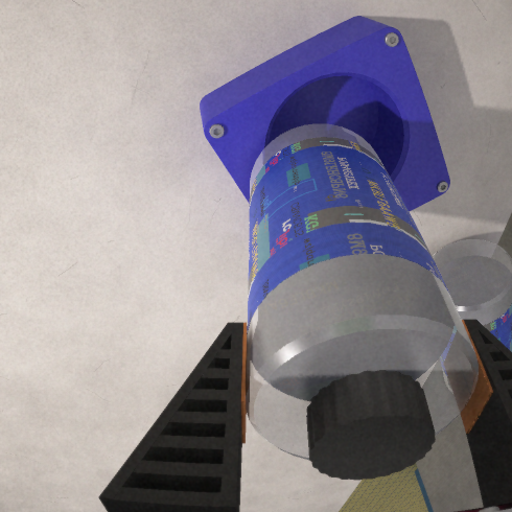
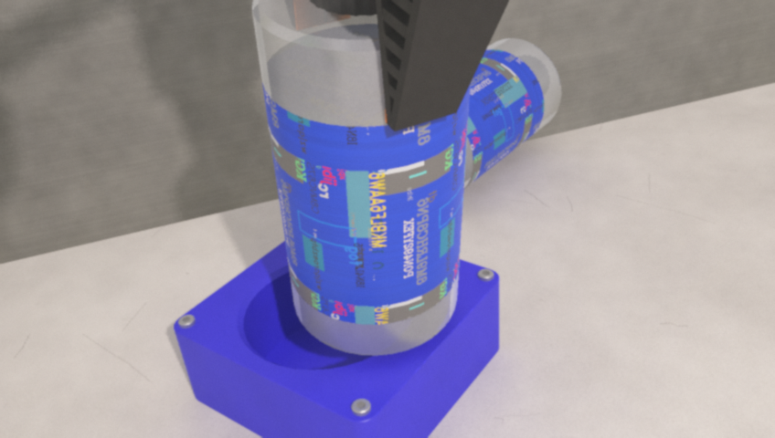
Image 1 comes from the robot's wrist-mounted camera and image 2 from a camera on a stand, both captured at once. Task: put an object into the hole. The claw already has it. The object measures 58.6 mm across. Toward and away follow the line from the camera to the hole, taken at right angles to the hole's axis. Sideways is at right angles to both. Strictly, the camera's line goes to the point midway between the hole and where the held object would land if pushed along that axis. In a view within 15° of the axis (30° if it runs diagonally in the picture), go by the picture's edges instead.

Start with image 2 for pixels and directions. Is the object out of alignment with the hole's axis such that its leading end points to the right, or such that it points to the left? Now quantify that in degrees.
3° left
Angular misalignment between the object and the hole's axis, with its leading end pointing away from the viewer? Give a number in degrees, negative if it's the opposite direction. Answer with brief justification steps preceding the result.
Leading end at (375, 295)
50 mm back along its center line: (371, 186)
If it were straight, that would be at (361, 174)
The difference has a component of 10.9 px toward the viewer
At about 1.51 px/mm, that's 10.9 / 1.51 = 7.2 mm
Its rear end leans asin(7.2 / 50) = 8° that way, so its leading end points away from the viewer
Answer: 8
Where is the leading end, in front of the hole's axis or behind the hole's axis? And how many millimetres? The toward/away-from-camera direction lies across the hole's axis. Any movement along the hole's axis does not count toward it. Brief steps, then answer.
Image 2: leading end at (375, 295), hole at (327, 306)
Image 1: leading end at (317, 185), hole at (340, 147)
Let g be the gap along the axis, d the offset away from image 2's camera, and s the offset to the right in image 2
s ≈ 18.1 mm
In image 2 it looks 0.9 mm out along the axis: 0.79 g + 0.62 d - 0.03 s = 0.9
In image 1 it looks -18.4 mm across the axis (right is positive): 0.51 d - 0.86 s = -18.4
Solving: g = 6.2 mm, d = -5.6 mm
Answer: 5.6 mm in front
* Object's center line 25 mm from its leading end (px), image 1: (324, 215)
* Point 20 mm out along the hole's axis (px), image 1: (356, 166)
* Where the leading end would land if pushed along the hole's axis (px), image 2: (377, 308)
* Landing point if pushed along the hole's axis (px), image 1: (313, 179)
